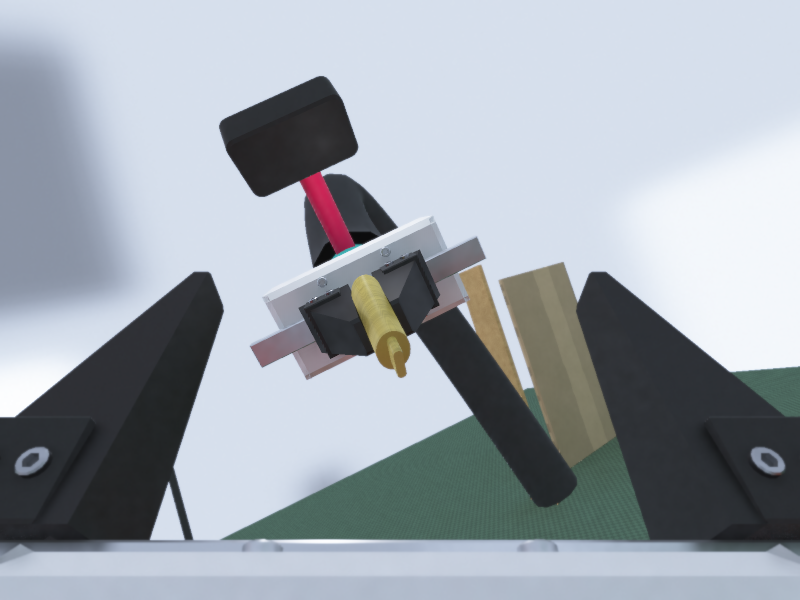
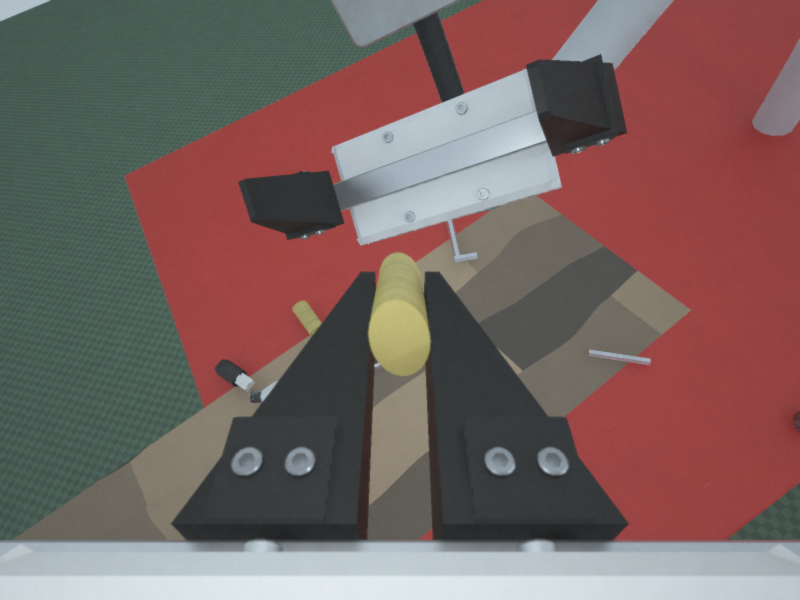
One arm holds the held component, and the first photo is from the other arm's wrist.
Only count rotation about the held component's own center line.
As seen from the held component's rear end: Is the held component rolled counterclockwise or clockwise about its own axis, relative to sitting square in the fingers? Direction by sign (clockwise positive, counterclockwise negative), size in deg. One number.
-11
